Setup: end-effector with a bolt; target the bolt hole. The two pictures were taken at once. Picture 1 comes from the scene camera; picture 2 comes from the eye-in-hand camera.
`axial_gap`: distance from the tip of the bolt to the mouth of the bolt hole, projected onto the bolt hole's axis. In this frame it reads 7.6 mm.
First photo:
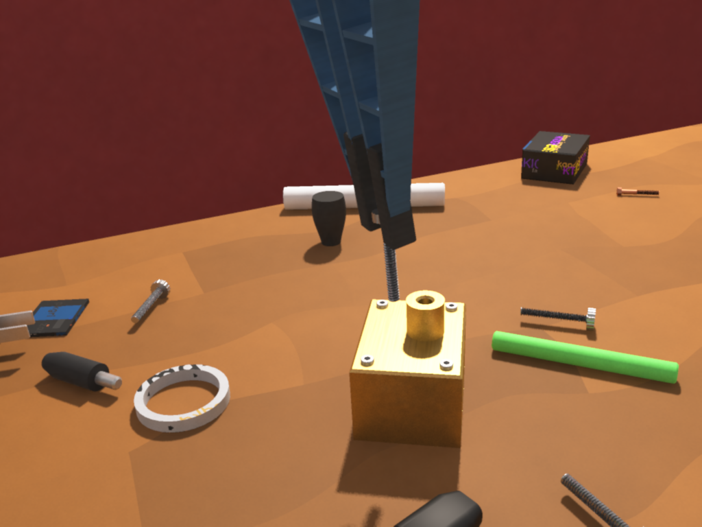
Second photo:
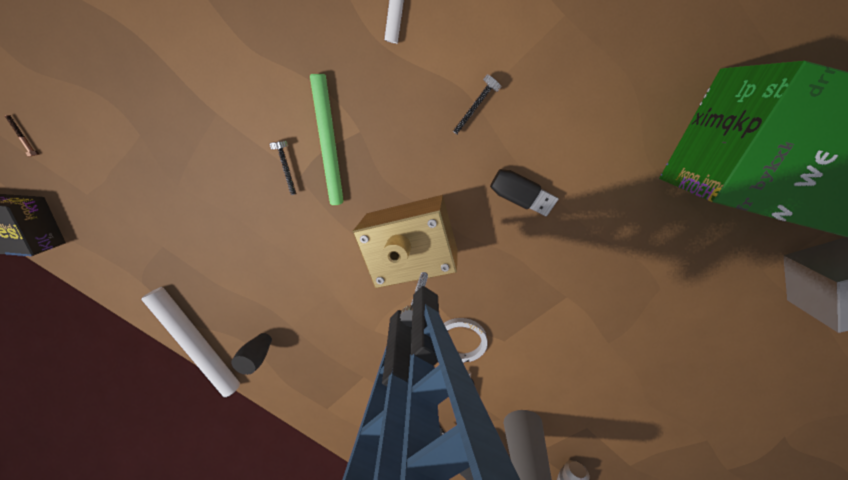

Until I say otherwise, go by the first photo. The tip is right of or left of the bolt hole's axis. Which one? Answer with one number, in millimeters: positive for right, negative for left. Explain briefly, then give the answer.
Tip at [394, 300], bolt hole at [425, 299]
Gap along the axis ≈ 7.6 mm
Pushed straight in, it lands at [394, 319]
Its miss has a component of 31.0 px left
Scale that way ≈ 2.86 px/mm
Offset = 31.0 / 2.86 = 10.8 mm
Final answer: -10.8
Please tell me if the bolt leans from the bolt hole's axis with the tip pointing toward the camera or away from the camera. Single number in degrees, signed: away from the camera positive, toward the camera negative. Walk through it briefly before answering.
Tip at [394, 300]
10 mm back along its center line: [391, 272]
If it were straight, that would be at [393, 273]
The difference has a component of 1.3 px away from the camera
At about 1.38 px/mm, that's 1.3 / 1.38 = 0.9 mm
Its back end leans asin(0.9 / 10) = 5° that way, so its tip points toward the camera
Final answer: -5
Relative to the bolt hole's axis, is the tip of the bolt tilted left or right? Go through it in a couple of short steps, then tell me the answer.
Tip at [394, 300]
10 mm back along its center line: [391, 272]
If it were straight, that would be at [393, 273]
The difference has a component of 1.7 px left
At about 3.01 px/mm, that's 1.7 / 3.01 = 0.6 mm
Its back end leans asin(0.6 / 10) = 3° that way, so its tip points right
Final answer: Right
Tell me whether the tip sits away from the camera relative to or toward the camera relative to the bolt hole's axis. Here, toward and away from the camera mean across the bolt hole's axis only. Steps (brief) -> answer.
The first photo: tip at [394, 300], bolt hole at [425, 299]
The second photo: tip at [424, 274], bolt hole at [394, 256]
Let g be the gap along the axis, d the offset away from the first photo's camera, and s the offset to the right in the first photo
s ≈ -10.9 mm
In the first photo it looks 0.0 mm out along the axis: 0.87 g + 0.49 d + 0.01 s = 0.0
In the second photo it looks 17.1 mm across the axis (right is positive): -0.72 d - 0.69 s = 17.1
Solving: g = 7.6 mm, d = -13.3 mm
Final answer: Toward
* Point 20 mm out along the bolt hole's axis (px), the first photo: [425, 249]
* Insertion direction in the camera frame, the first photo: [0.05, 0.90, 0.44]
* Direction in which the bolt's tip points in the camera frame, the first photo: [0.10, 0.93, 0.35]
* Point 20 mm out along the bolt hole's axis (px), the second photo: [386, 276]
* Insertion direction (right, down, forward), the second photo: [0.11, -0.41, 0.91]
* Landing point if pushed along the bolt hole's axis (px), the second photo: [425, 267]
